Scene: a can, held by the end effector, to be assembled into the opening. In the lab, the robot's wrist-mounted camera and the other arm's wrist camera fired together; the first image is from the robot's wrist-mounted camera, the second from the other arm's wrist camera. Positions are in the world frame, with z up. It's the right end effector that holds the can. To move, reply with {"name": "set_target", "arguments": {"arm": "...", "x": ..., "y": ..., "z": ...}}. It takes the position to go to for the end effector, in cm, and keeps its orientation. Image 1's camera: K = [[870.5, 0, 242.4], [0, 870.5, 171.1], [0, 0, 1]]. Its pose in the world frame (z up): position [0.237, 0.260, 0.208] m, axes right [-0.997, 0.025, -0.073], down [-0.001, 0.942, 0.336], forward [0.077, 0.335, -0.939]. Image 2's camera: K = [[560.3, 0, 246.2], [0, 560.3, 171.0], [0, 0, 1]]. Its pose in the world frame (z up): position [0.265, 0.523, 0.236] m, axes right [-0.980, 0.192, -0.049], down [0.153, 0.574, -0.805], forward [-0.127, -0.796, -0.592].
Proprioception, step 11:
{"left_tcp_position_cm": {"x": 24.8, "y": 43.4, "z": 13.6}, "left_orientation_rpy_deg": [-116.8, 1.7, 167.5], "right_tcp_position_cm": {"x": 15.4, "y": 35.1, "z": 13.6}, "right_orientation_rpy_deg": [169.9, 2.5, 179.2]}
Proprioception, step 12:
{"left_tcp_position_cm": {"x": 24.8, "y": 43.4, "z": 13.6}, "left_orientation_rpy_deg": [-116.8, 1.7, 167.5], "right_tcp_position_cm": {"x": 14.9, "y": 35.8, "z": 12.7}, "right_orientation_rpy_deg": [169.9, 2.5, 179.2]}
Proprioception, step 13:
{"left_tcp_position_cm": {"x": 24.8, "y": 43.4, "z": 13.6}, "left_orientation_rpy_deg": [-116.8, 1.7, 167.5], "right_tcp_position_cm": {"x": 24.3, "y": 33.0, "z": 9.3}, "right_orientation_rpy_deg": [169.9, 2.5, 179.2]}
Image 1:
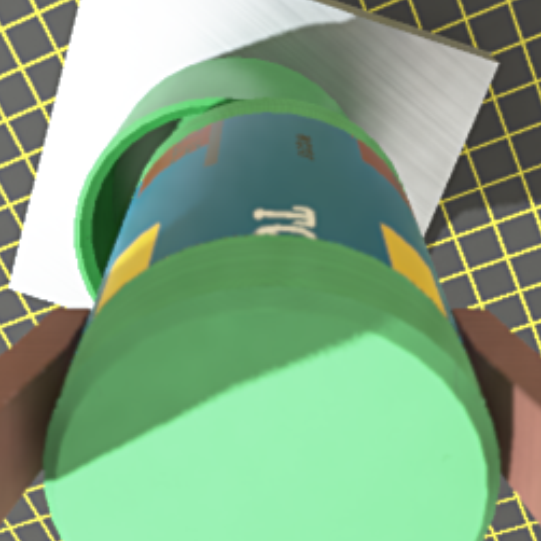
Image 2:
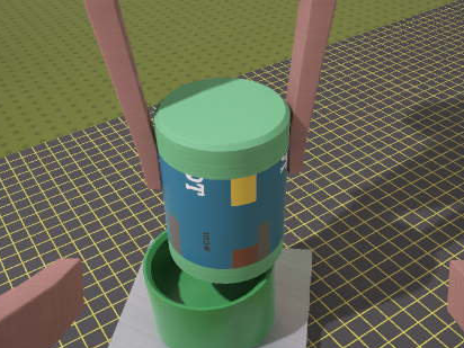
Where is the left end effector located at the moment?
{"x": 24.8, "y": 43.4, "z": 13.6}

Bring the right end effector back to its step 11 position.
{"name": "set_target", "arguments": {"arm": "right", "x": 15.4, "y": 35.1, "z": 13.6}}
